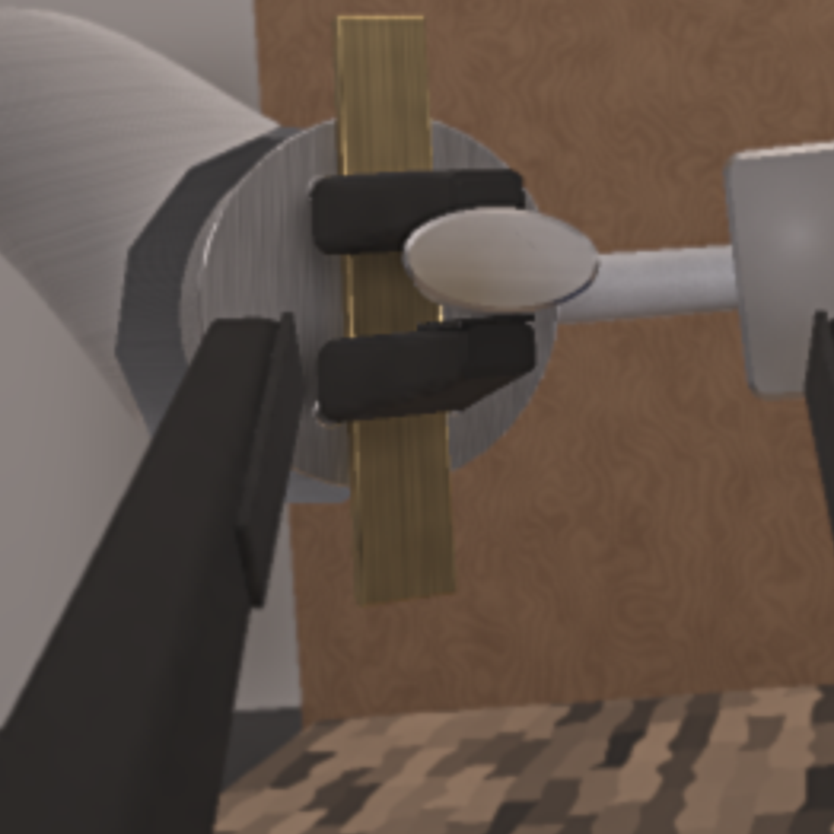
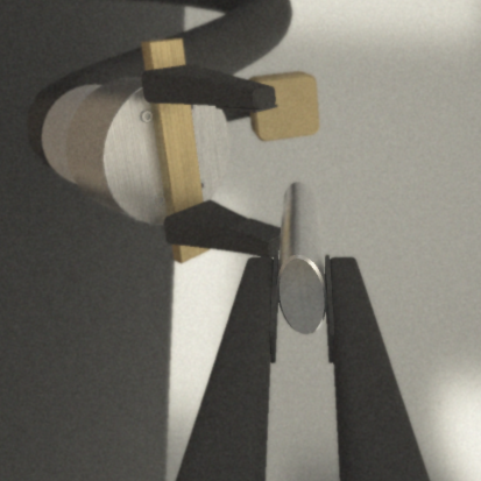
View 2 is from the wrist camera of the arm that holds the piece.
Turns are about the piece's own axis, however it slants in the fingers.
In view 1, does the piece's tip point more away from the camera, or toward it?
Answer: Toward
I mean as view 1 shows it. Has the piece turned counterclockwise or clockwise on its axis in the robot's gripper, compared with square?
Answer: Clockwise
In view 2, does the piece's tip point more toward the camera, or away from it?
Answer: Away
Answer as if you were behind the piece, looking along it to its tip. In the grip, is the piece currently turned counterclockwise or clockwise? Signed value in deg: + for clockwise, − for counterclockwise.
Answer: -6.9
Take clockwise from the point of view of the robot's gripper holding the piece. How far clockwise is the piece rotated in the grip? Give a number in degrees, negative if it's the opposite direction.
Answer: -6.9
